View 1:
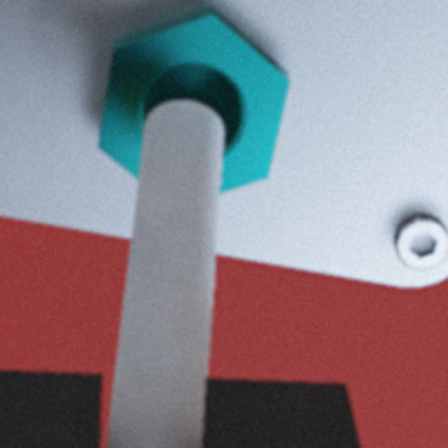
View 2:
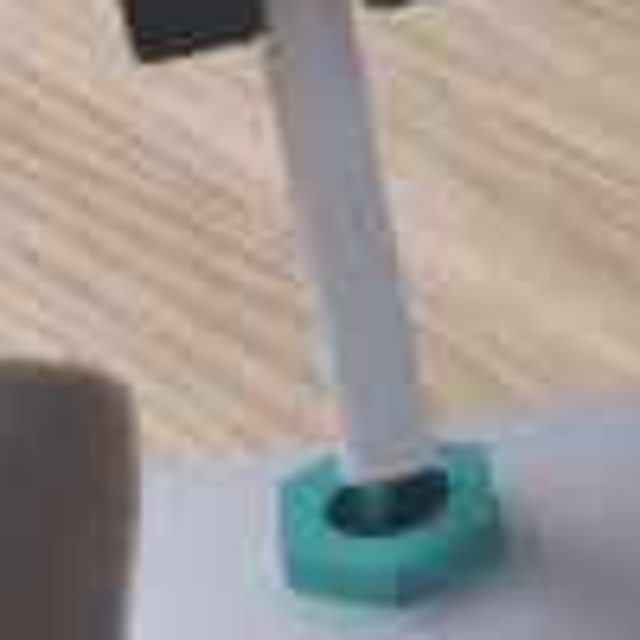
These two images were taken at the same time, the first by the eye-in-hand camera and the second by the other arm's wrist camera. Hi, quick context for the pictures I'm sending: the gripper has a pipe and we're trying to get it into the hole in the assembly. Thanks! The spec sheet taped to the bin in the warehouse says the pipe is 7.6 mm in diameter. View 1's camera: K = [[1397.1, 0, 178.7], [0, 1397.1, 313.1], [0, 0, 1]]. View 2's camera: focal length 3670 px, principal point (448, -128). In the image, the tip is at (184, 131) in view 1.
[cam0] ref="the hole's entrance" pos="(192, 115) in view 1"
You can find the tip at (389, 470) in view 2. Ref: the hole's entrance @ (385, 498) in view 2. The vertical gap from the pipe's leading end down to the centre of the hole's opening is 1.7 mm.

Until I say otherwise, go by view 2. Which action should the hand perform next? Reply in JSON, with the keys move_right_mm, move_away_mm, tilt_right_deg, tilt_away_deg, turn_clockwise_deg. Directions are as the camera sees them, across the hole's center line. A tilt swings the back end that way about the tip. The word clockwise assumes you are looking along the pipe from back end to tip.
{"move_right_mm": -0.7, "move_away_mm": -1.2, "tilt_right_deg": -1, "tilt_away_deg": -24, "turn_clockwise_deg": 0}
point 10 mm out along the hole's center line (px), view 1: (193, 147)
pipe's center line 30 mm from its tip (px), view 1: (161, 375)
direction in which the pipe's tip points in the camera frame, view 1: [0.06, -0.75, 0.66]
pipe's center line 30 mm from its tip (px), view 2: (320, 97)
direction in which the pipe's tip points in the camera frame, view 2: [0.18, 0.98, 0.00]
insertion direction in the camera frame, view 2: [0.16, 0.90, 0.41]
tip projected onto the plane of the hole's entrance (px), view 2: (393, 488)
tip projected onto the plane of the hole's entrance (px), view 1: (184, 125)

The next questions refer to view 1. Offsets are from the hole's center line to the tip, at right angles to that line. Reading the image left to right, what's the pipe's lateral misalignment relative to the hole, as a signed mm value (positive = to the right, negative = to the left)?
-0.9 mm

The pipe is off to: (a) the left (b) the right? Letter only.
a
